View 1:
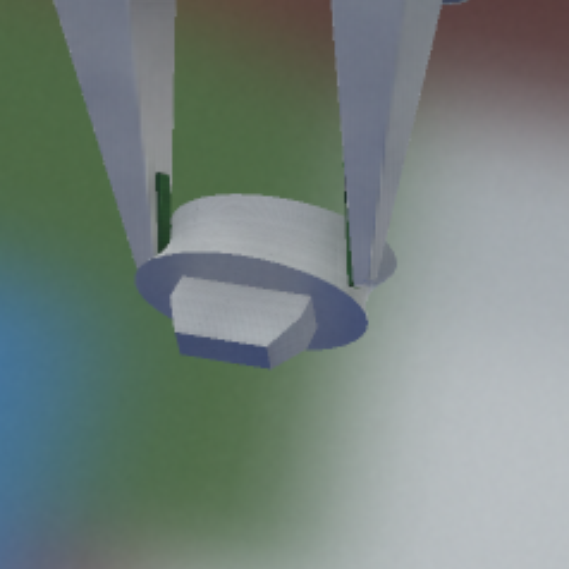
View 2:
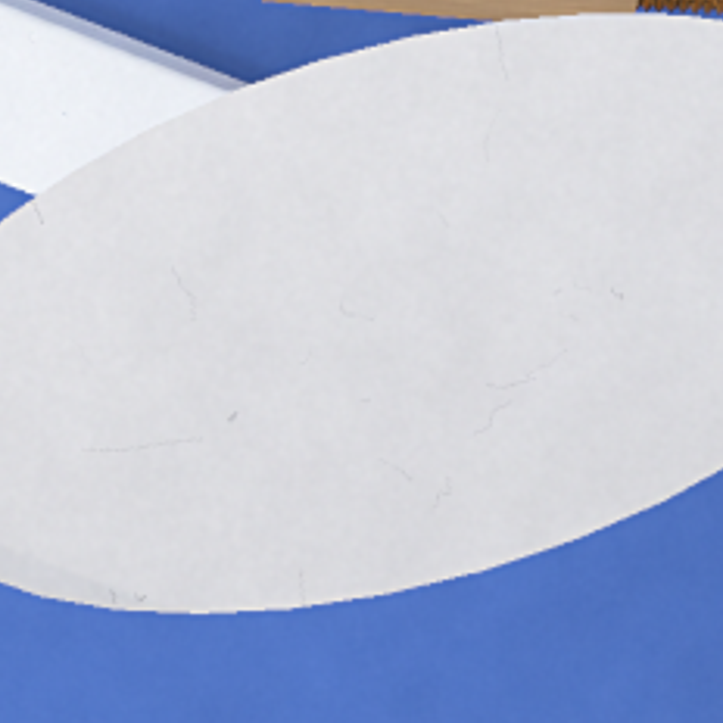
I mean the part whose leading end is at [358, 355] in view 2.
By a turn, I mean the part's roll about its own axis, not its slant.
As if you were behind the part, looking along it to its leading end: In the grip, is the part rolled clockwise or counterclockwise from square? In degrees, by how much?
Counterclockwise, 16 degrees
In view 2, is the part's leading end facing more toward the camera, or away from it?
Away
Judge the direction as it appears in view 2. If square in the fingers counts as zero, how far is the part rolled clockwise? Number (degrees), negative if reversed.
-16
